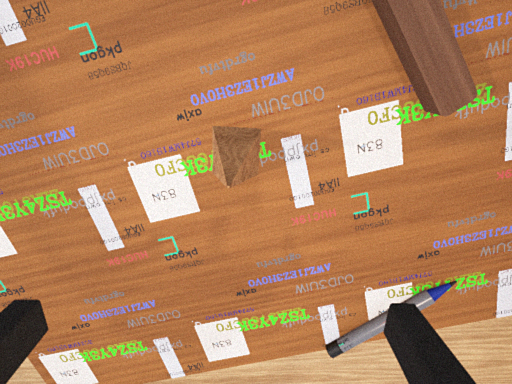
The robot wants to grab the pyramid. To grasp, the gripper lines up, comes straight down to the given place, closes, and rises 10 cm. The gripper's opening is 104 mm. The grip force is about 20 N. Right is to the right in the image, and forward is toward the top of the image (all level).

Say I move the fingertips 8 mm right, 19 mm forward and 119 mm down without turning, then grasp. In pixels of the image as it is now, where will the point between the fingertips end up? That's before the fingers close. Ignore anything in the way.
(249, 155)

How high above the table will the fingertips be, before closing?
59 mm

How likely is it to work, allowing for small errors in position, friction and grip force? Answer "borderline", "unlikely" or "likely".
unlikely

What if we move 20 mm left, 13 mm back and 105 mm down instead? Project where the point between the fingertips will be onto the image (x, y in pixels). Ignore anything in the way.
(204, 208)

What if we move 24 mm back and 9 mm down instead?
(222, 349)

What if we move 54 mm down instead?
(229, 230)

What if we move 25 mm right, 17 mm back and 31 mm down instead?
(287, 293)

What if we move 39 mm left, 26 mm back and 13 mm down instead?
(119, 347)

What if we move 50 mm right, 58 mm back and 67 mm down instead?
(321, 307)

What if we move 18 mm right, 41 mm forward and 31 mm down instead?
(273, 157)
